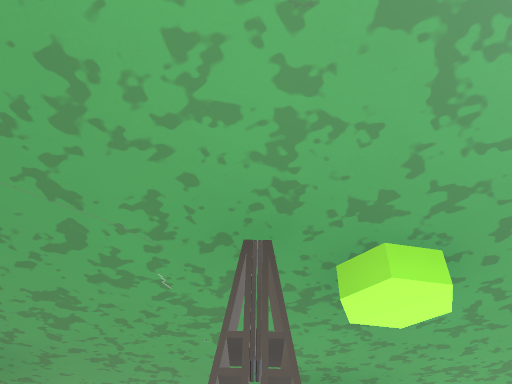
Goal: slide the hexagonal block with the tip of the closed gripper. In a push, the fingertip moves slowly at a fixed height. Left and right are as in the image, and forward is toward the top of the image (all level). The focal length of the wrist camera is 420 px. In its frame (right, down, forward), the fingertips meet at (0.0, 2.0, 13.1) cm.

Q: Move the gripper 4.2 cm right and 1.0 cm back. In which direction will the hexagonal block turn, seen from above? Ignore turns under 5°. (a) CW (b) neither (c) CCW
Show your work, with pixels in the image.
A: The push goes from (257, 255) to (384, 273).
In the image, it goes mostly right.
The center of mass is at (393, 288). Projected to the push's height, it's at (394, 293).
The push's line passes above the center of mass.
Pushing right, above the center of mass, turns it clockwise.
Answer: a
